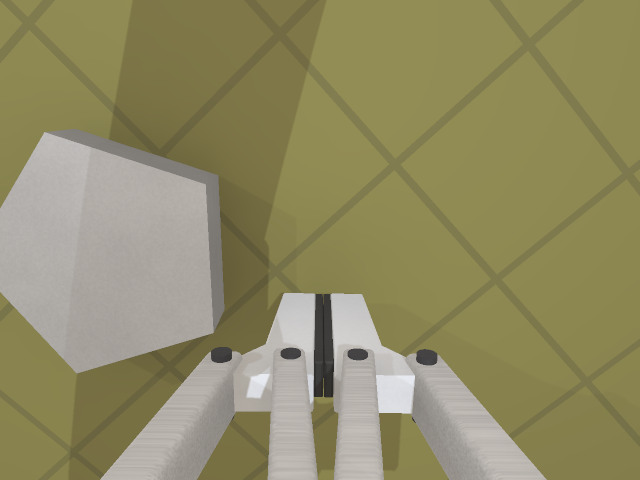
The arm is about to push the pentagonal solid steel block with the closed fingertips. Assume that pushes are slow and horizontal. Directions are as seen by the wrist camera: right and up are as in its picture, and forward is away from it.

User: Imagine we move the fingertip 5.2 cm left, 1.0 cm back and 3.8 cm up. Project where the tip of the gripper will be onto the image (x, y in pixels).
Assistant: (140, 178)

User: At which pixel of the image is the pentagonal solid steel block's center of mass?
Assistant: (114, 252)

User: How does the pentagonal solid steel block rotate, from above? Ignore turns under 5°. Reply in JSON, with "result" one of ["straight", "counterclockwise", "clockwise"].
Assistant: {"result": "counterclockwise"}

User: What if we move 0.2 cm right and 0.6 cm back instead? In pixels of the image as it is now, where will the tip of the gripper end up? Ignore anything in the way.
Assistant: (328, 310)

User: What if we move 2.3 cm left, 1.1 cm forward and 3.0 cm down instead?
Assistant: (251, 393)

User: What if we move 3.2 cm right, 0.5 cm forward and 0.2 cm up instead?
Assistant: (423, 298)

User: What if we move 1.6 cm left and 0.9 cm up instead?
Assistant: (269, 277)

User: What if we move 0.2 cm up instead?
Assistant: (322, 299)

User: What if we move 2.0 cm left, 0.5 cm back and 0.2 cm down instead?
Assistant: (256, 317)
